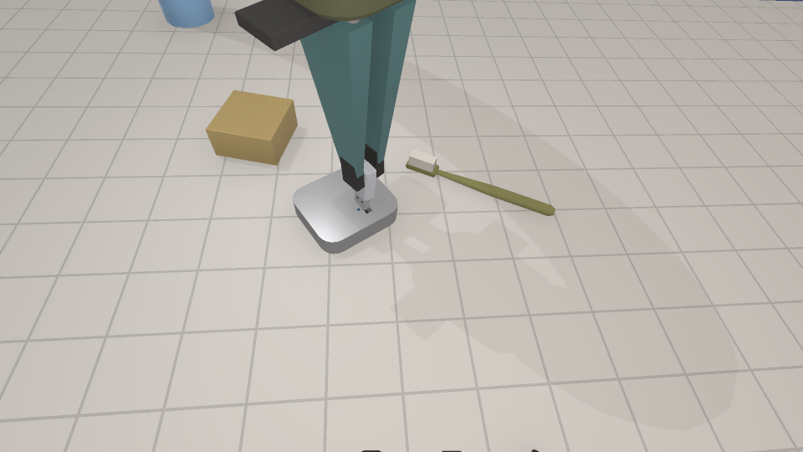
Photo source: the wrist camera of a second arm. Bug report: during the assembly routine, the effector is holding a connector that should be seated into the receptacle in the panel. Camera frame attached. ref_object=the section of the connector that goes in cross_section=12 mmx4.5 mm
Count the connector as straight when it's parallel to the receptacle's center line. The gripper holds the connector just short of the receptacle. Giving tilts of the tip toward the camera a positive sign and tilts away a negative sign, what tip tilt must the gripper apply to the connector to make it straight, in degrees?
-3°
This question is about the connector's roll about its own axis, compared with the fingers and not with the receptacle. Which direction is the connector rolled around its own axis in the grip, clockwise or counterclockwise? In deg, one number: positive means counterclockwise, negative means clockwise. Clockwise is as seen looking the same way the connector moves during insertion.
-6
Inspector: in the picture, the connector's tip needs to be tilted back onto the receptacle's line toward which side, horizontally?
Right
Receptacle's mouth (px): (364, 206)
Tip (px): (361, 204)
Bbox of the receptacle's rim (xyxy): [357, 199, 372, 213]
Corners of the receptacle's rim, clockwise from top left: (357, 202), (362, 199), (372, 210), (366, 213)
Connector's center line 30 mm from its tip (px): (364, 172)
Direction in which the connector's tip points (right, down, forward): [-0.13, 0.63, 0.77]
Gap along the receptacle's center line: 3 mm
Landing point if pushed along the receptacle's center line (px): (361, 206)
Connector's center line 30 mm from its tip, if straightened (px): (361, 174)
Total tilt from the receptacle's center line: 5°
